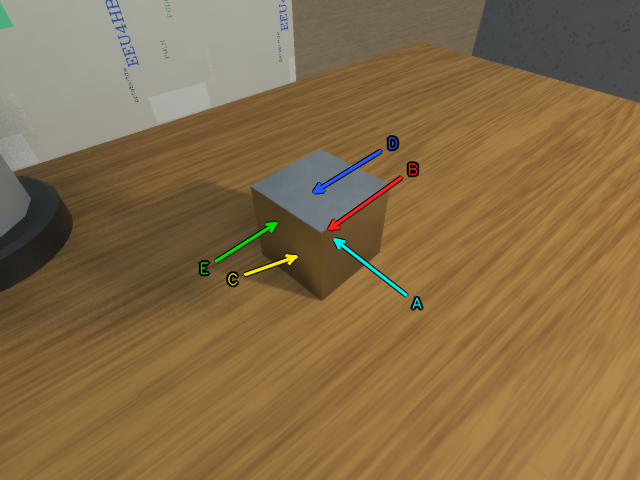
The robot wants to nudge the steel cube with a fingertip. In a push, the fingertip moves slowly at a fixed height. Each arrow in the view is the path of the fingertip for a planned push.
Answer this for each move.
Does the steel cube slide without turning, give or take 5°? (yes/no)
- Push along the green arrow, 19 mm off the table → no
